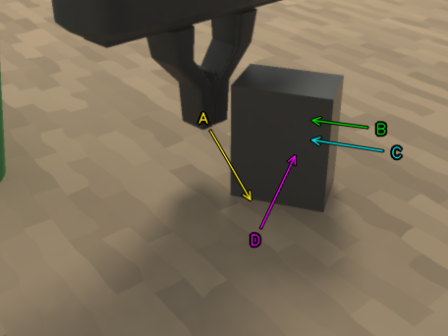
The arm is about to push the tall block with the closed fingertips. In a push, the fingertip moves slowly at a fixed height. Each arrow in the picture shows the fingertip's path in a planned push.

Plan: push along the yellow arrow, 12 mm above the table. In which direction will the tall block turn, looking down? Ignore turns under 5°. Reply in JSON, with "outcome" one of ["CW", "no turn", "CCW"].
{"outcome": "CCW"}
